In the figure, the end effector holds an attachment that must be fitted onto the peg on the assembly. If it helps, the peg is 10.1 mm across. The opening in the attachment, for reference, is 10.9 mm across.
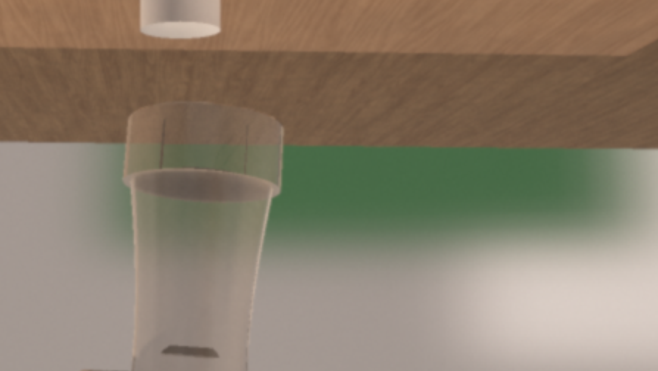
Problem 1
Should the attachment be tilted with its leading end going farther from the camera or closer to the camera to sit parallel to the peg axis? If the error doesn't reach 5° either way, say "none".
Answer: Closer

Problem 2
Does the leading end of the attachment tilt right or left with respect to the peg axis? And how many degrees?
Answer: Right, 3.9°

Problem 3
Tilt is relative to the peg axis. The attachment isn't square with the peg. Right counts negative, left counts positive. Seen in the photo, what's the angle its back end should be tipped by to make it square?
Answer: -3.9°

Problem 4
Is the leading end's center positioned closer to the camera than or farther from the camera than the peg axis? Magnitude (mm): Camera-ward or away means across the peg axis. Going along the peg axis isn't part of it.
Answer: Farther, 2.6 mm

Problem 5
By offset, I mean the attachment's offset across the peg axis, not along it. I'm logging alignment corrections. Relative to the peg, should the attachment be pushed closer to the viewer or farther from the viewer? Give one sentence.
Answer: It should be pushed closer to the viewer.
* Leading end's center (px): (205, 124)
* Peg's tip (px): (180, 30)
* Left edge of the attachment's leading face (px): (128, 119)
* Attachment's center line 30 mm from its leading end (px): (189, 365)
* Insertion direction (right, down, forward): [0.00, -1.00, 0.07]
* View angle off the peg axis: 78.2°
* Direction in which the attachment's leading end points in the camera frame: [0.07, -0.97, 0.24]
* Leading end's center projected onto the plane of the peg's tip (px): (205, 34)
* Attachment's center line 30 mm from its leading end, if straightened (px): (206, 362)
